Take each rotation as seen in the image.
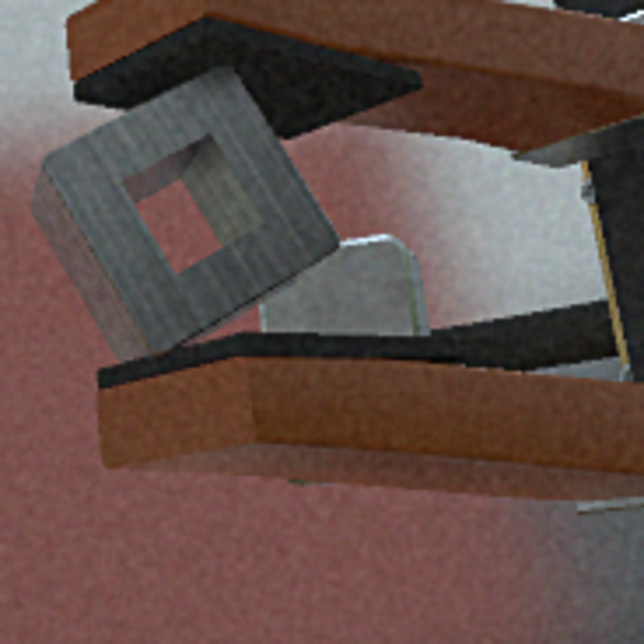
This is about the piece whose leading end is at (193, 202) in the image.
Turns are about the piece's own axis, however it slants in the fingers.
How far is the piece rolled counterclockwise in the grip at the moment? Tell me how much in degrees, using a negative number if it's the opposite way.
+26
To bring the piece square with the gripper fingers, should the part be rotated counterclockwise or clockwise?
clockwise
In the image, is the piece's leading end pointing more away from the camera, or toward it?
toward
